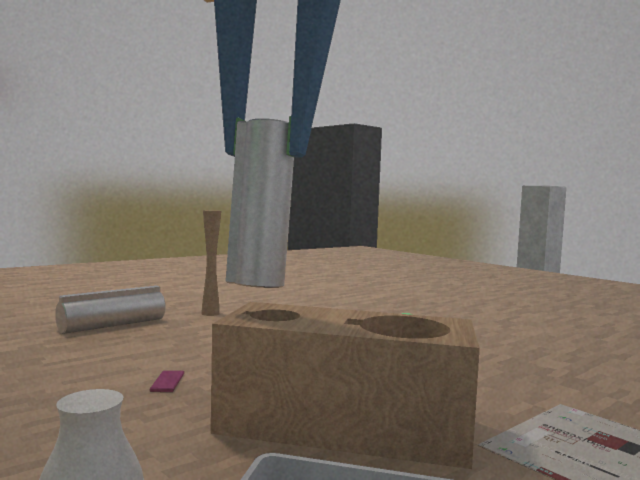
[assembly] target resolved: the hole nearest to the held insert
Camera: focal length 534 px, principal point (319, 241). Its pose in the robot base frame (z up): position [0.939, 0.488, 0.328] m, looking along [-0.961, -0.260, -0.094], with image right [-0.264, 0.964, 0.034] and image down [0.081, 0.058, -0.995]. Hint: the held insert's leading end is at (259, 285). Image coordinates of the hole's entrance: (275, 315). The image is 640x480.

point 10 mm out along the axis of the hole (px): (275, 299)
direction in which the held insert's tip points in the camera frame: [-0.08, 1.00, 0.00]
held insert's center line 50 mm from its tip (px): (265, 204)
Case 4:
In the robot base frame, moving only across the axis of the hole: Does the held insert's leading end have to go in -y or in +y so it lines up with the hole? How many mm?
+y, 10.5 mm
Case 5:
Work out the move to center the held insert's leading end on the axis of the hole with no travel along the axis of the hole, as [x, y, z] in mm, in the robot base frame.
[-1.1, 10.5, 0.0]
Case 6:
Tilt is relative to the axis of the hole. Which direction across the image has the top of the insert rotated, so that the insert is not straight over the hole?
Right
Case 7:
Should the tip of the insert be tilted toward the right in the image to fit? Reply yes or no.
yes
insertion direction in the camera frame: [-0.03, 1.00, 0.09]
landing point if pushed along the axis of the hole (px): (258, 313)
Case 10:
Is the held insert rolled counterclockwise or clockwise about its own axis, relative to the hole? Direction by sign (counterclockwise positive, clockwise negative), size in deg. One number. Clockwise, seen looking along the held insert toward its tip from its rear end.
9
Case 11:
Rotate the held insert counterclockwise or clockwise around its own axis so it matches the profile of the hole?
clockwise
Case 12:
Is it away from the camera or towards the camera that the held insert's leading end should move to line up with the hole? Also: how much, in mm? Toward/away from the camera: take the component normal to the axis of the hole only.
Unclear from this view: probably between 10.0 mm towards and 2.0 mm away. A closer look or another angle would help.
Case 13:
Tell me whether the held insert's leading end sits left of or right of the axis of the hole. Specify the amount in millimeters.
left, 10.2 mm
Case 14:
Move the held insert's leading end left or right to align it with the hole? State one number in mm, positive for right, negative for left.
10.2
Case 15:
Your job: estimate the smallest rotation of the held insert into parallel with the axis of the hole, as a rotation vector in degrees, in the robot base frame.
[1, 6, 0]
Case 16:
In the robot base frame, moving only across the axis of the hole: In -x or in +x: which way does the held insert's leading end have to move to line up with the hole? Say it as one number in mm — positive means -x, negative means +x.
1.1
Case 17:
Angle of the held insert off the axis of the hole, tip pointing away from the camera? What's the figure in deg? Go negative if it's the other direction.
-5
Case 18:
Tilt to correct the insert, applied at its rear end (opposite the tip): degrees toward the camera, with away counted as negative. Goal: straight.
5°
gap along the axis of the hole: 18.0 mm
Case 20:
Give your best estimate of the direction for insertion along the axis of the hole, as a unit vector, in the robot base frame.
[0.00, 0.00, -1.00]
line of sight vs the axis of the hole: 77°
